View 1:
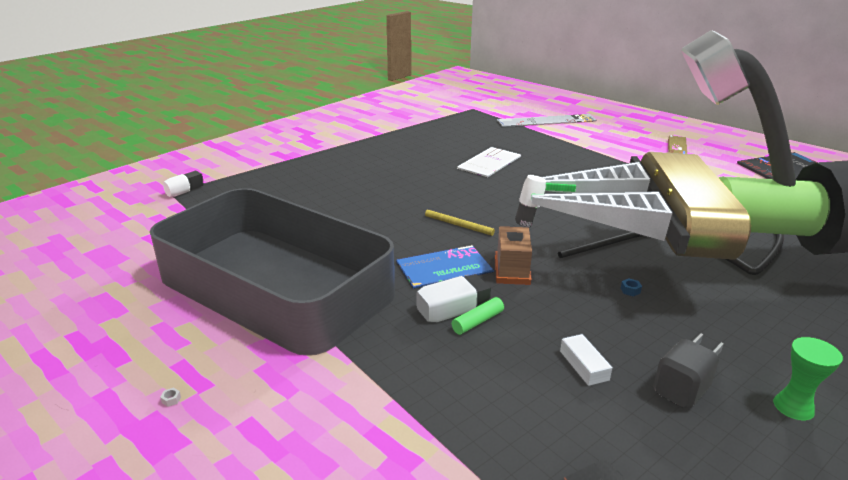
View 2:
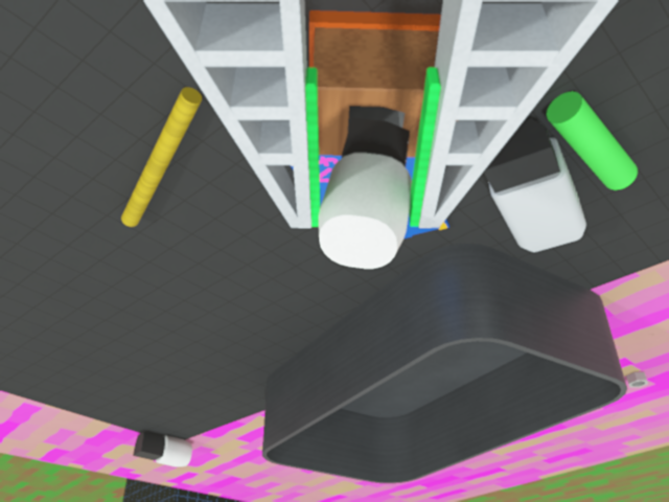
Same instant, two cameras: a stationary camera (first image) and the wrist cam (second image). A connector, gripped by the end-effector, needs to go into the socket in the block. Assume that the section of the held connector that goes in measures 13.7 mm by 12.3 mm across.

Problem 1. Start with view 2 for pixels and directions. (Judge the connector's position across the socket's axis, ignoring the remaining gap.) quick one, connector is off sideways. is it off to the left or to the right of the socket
to the right
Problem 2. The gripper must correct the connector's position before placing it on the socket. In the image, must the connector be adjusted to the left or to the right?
To the left
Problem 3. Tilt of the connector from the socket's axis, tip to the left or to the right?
Right
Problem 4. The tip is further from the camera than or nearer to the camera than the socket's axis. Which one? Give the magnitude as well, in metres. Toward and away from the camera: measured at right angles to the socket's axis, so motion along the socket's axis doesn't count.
Nearer, 0.0054 m
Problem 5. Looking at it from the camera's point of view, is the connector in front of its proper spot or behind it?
front
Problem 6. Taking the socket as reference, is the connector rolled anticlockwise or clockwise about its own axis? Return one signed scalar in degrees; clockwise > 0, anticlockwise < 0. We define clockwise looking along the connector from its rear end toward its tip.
-1.9
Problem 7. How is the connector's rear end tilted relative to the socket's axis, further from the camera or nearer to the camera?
Nearer
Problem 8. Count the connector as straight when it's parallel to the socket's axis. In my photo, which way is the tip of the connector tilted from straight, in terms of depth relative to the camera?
Away from the camera
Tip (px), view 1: (523, 223)
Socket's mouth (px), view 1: (515, 236)
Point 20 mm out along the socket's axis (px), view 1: (517, 213)
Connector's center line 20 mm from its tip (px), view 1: (530, 199)
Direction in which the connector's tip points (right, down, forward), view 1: [-0.21, 0.91, 0.35]
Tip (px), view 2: (379, 142)
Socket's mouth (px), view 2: (375, 125)
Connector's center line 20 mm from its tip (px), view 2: (368, 192)
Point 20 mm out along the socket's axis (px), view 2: (378, 183)
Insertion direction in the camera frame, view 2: [0.00, -0.81, 0.58]
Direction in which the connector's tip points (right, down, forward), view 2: [0.17, -0.67, 0.73]
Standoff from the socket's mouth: 0.0118 m
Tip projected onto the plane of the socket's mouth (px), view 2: (377, 109)
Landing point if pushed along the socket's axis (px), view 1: (522, 236)
